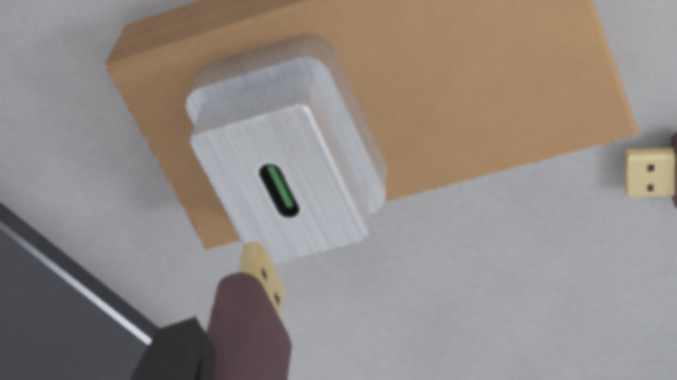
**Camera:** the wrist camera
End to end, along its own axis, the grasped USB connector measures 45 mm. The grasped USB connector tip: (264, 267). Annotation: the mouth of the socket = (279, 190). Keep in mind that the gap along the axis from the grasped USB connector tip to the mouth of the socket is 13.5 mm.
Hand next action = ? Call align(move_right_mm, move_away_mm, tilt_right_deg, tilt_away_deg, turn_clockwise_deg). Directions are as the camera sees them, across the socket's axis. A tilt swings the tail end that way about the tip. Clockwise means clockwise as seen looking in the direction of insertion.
align(0.1, 0.0, 0, 0, 0)
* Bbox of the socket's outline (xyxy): [258, 163, 299, 217]
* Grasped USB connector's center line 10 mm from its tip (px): (251, 335)
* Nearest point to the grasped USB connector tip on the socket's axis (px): (265, 267)
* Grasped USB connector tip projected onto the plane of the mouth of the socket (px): (278, 190)
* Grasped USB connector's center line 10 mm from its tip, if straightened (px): (251, 335)
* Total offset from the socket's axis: 0.1 mm
